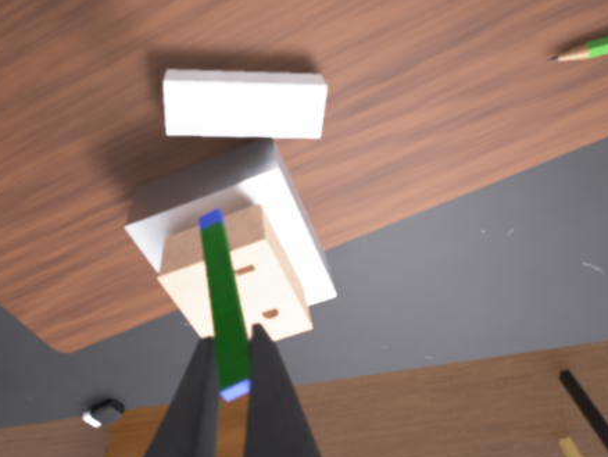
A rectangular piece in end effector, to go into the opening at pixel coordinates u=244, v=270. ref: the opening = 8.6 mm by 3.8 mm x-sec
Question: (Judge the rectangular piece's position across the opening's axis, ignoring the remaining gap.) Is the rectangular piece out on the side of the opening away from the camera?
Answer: No
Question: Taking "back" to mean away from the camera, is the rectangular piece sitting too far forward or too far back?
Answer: too far forward
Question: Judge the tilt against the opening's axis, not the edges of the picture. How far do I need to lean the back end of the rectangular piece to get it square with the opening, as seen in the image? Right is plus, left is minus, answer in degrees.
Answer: -7°
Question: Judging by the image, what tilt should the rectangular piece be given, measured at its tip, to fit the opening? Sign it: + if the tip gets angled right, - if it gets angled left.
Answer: 7°
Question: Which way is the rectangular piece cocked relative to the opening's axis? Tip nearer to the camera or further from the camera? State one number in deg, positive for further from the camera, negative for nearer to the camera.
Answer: +4
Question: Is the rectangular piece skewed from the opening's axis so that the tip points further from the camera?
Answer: Yes
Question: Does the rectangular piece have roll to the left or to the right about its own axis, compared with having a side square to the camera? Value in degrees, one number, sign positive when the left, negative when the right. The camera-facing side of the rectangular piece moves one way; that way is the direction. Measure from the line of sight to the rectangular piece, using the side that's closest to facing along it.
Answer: +19
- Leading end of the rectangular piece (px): (210, 216)
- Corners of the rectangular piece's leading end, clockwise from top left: (198, 217), (218, 207), (222, 214), (202, 224)
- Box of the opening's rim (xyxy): [233, 263, 256, 276]
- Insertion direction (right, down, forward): [-0.06, -0.53, 0.85]
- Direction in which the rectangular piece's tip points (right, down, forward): [-0.18, -0.46, 0.87]
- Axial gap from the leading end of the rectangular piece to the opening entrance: 4.5 mm
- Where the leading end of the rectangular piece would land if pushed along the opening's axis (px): (210, 208)
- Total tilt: 8°
